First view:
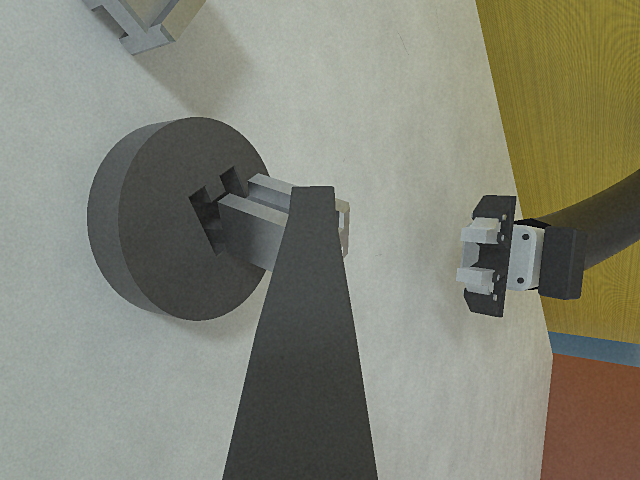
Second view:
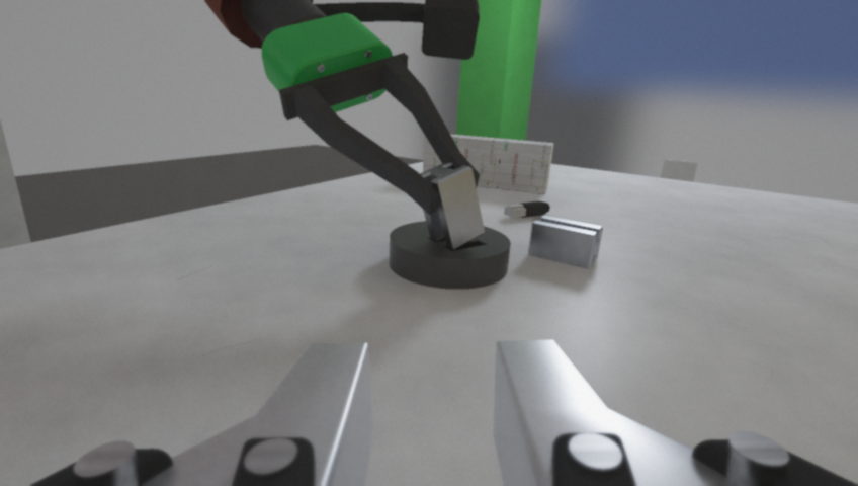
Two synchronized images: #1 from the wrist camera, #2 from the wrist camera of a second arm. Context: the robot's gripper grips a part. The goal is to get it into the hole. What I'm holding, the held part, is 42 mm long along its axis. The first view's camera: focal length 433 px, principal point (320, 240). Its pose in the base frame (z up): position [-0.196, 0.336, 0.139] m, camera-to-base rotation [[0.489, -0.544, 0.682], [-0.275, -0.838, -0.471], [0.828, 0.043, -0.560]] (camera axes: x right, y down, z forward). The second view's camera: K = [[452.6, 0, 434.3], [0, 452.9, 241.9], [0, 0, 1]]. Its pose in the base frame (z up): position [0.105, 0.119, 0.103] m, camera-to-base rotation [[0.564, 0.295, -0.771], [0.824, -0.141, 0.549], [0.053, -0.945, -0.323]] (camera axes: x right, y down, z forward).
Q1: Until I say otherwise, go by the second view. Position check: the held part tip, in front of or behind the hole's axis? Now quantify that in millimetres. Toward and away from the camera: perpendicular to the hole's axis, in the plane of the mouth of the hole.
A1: in front, 4 mm
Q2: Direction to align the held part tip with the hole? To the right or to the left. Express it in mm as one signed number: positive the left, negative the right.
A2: 0
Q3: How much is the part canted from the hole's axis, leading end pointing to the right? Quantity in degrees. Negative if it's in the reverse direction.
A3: 15
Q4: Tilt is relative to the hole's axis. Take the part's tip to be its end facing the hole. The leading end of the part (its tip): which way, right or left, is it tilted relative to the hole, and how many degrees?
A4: Right, 15°
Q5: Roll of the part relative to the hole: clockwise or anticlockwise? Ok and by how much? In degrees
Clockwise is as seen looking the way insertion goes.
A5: 0°
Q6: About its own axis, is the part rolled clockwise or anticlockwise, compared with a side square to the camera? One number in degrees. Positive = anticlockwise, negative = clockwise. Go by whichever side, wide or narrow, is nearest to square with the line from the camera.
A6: 32
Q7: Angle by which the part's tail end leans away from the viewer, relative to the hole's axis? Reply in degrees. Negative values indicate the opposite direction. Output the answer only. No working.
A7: -10
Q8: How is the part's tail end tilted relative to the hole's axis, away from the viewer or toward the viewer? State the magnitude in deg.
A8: toward, 10°
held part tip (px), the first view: (240, 211)
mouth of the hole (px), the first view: (226, 210)
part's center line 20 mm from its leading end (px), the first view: (283, 227)
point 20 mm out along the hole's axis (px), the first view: (266, 211)
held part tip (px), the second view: (457, 237)
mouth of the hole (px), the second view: (456, 241)
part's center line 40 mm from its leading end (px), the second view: (442, 173)
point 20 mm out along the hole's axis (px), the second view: (459, 208)
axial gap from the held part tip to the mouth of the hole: 4 mm
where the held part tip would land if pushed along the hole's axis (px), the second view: (457, 243)
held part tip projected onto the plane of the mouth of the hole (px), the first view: (233, 211)
